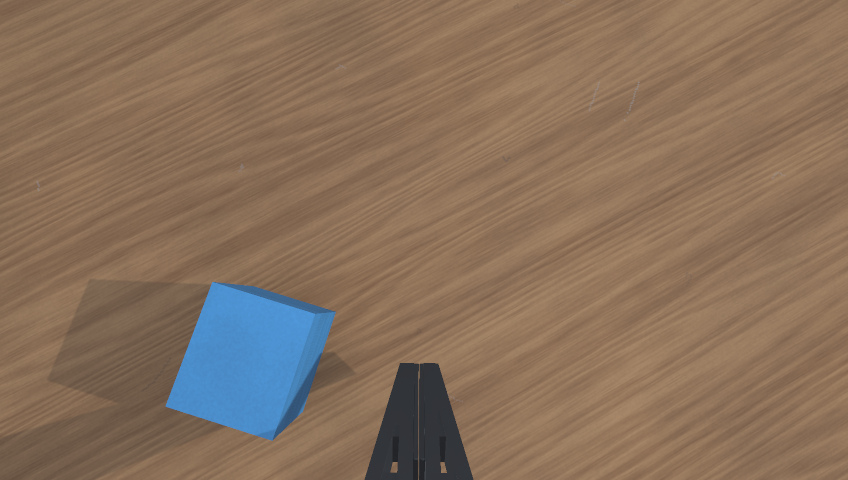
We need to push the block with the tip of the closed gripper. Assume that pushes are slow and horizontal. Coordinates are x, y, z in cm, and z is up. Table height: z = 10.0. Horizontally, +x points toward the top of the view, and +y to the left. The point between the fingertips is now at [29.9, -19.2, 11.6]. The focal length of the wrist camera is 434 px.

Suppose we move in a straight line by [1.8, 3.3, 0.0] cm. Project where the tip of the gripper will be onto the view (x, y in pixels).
[302, 309]

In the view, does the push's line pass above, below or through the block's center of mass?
Above it

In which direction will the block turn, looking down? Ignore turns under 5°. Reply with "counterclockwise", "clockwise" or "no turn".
counterclockwise

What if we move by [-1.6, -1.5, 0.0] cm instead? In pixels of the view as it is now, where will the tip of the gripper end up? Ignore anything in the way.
[475, 434]
